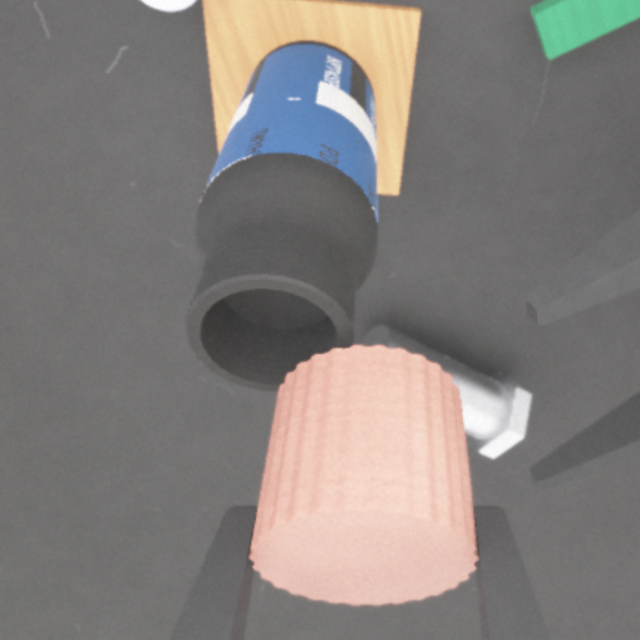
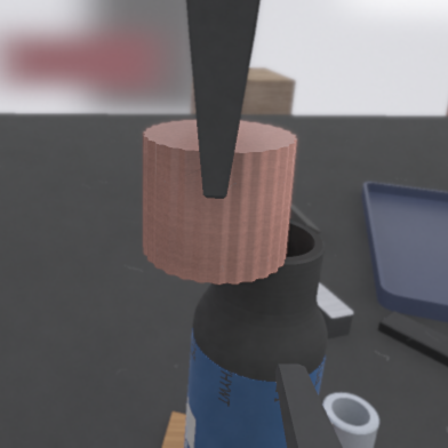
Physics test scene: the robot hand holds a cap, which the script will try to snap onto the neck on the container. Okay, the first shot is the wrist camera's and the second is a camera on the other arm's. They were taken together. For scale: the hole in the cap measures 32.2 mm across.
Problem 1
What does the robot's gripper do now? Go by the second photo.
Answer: Move the cap 14.6 mm right and 18.7 mm to the far side. Then push it straight on.
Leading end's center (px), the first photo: (369, 406)
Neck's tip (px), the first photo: (270, 340)
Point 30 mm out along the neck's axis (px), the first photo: (243, 491)
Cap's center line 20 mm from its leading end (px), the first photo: (366, 502)
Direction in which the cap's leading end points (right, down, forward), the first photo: [0.00, -0.67, 0.74]
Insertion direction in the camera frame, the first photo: [-0.03, -0.65, 0.76]
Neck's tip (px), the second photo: (269, 236)
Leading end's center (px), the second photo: (213, 248)
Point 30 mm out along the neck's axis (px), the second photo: (281, 135)
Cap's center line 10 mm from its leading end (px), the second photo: (214, 212)
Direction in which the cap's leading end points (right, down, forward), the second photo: [-0.01, 0.95, 0.30]
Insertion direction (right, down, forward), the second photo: [-0.03, 0.94, 0.33]
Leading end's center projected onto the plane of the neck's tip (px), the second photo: (212, 260)
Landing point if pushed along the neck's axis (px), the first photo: (369, 392)
